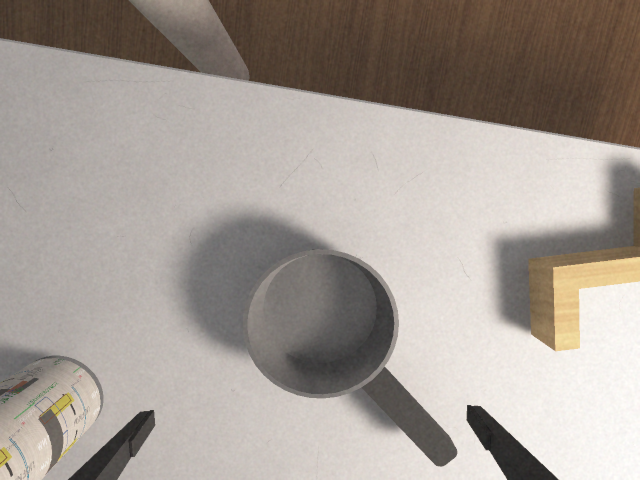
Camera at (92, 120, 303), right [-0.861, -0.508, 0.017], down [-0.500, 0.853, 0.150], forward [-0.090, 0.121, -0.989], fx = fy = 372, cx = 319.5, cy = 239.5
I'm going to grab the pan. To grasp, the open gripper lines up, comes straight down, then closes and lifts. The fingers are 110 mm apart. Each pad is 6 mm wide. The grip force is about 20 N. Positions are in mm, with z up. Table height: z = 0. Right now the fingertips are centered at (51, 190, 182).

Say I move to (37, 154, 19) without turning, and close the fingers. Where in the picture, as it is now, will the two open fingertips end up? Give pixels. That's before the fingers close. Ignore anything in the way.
(281, 259) and (422, 257)

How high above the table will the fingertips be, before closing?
19 mm

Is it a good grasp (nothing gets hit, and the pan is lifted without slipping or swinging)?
No.
